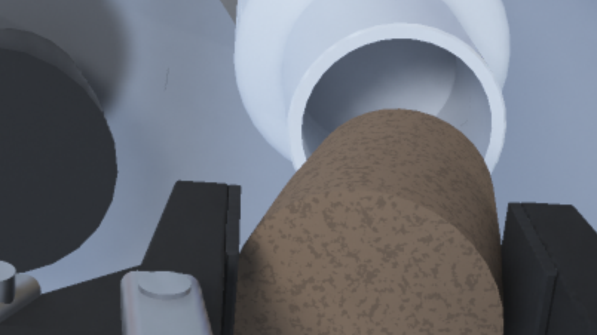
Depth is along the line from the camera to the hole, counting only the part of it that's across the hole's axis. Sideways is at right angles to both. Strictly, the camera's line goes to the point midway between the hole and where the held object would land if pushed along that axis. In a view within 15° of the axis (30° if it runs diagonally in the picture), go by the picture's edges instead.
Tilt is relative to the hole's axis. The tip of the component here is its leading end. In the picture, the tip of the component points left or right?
right
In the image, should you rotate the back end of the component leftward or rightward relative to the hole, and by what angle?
Rightward, 12°
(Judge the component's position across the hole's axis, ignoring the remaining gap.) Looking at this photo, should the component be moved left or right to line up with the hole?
It should be moved right.
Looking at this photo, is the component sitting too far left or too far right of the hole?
It's sitting too far left.
